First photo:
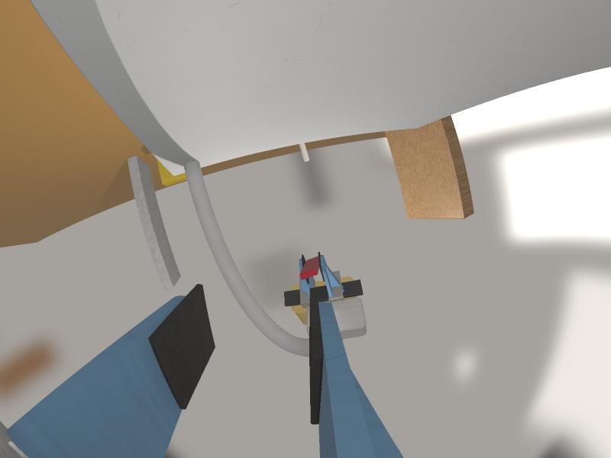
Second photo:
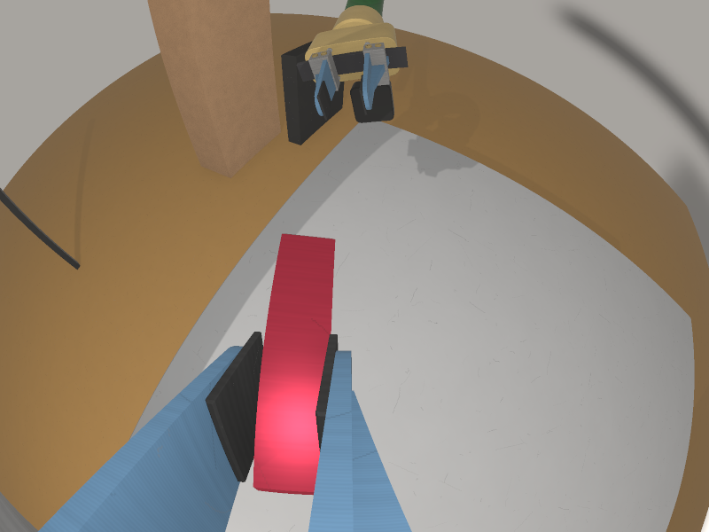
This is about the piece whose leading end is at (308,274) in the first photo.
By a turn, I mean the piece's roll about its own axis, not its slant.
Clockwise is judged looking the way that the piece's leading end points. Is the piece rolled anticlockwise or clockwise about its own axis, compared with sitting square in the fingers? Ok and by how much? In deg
11 degrees clockwise
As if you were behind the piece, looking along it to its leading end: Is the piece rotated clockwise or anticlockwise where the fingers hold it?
clockwise
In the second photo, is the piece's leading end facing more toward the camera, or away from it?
away
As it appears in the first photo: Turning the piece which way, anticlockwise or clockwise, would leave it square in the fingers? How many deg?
11 degrees clockwise
